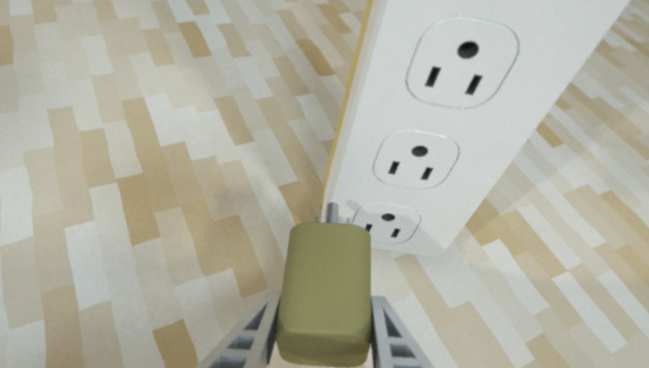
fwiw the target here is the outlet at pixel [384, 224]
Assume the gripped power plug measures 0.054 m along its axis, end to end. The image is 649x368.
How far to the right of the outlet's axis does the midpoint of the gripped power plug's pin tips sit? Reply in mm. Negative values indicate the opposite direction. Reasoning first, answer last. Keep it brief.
Leading end at x=332, y=213, outlet at x=384, y=224
Gap along the axis ≈ 7.8 mm
Pushed straight in, it lands at x=334, y=197
Its miss has a component of 51.8 px to the left
Scale that way ≈ 2.36 px/mm
Offset = 51.8 / 2.36 = 21.9 mm
So: -21.9

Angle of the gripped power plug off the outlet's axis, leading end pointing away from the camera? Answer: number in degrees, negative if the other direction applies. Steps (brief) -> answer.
If it were straight, the gripped power plug would be seen about 55° from end-on
It's seen about 56° from end-on
Its back end leans 56 - 55 = 1° further from the camera, so its leading end points nearer to the camera
So: -1

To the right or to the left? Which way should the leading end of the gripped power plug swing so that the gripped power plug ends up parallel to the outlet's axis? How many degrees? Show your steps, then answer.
Leading end at x=332, y=213
50 mm back along its center line: x=323, y=340
If it were straight, that would be at x=319, y=339
The difference has a component of 4.2 px to the right
At about 3.06 px/mm, that's 4.2 / 3.06 = 1.4 mm
Its back end leans asin(1.4 / 50) = 2° that way, so its leading end points to the left
So: 2° right

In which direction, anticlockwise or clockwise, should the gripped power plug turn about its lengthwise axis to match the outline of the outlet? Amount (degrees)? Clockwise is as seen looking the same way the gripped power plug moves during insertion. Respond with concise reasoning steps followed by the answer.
Across its leading end, its midline runs from x=314, y=212 to x=350, y=214
Matched to the outlet, that would run from x=315, y=210 to x=350, y=215
So it's rolled about 9° anticlockwise
So: 9° clockwise

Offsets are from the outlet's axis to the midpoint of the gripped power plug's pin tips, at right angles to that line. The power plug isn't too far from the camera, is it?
No, it isn't.

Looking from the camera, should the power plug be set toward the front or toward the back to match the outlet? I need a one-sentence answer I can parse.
It should be set toward the back.

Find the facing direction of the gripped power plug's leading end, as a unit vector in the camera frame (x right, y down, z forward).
[0.05, -0.76, 0.64]

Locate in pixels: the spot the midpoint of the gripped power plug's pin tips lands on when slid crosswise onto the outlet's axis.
x=384, y=240
